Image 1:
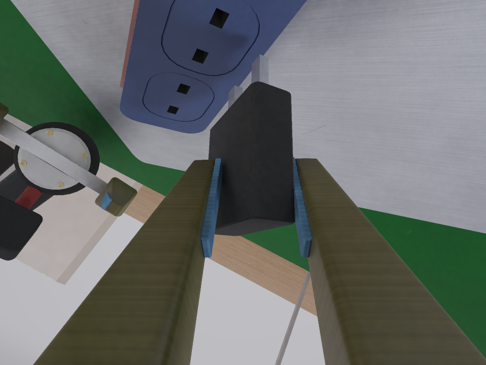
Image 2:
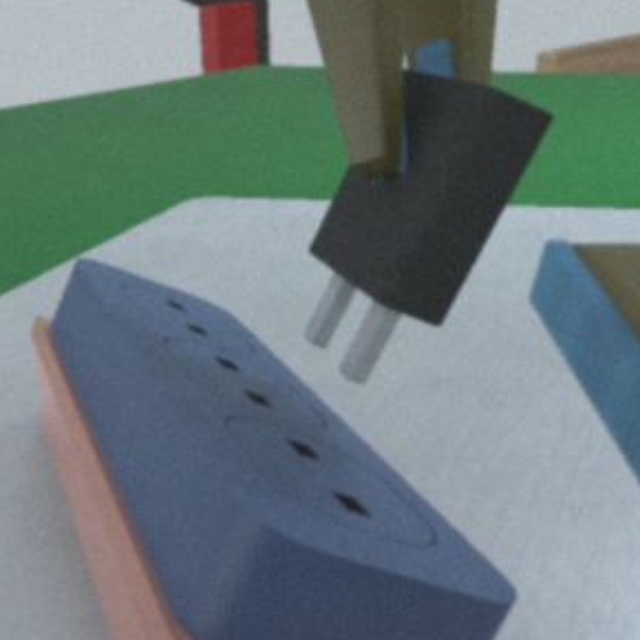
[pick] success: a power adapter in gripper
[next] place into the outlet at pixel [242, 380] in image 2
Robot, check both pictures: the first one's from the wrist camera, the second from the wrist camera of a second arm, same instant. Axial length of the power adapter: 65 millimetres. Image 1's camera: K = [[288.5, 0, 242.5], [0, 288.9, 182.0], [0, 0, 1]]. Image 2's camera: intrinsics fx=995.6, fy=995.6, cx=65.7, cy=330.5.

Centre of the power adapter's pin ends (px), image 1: (246, 75)
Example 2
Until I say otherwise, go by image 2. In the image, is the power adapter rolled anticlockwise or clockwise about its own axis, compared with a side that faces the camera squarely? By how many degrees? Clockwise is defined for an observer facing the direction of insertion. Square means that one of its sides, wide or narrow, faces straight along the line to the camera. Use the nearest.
30 deg anticlockwise
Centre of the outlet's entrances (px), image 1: (208, 39)
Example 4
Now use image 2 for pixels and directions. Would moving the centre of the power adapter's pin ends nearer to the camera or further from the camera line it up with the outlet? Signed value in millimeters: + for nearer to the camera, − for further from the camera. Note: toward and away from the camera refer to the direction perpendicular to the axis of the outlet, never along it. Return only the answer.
+8.3
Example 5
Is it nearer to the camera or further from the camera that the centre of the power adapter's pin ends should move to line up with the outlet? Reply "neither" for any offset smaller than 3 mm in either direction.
Nearer
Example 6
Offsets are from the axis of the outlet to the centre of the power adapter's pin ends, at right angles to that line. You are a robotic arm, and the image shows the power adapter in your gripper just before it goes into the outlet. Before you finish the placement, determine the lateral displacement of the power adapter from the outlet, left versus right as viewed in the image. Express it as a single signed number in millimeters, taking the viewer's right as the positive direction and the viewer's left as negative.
+16.0 mm
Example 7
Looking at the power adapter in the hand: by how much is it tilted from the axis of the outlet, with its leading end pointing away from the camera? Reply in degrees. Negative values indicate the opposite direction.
+1
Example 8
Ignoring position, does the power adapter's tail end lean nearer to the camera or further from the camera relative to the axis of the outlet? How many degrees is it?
1 deg nearer
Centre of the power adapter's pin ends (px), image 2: (331, 359)
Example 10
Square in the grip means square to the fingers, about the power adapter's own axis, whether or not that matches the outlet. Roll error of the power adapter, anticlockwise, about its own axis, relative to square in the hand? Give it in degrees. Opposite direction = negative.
-30
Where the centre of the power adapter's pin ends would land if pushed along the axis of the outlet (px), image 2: (310, 403)
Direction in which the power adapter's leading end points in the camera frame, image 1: [0.02, -0.95, 0.30]
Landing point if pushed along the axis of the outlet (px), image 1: (247, 54)
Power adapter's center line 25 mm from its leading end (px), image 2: (381, 261)
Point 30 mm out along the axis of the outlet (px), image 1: (204, 100)
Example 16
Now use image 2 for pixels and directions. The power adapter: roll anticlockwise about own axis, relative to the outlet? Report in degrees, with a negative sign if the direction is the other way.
0
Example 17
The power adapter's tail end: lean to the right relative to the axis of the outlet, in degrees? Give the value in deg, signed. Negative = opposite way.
+1
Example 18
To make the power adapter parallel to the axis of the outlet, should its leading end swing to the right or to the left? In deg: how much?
1 deg right
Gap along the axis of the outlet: 11.5 mm
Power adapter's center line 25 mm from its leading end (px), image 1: (245, 128)
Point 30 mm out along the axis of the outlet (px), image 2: (297, 260)
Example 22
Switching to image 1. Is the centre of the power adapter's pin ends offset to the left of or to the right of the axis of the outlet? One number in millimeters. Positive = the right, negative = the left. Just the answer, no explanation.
+16.6
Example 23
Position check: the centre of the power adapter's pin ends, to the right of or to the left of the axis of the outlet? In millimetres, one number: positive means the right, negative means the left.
+16.6
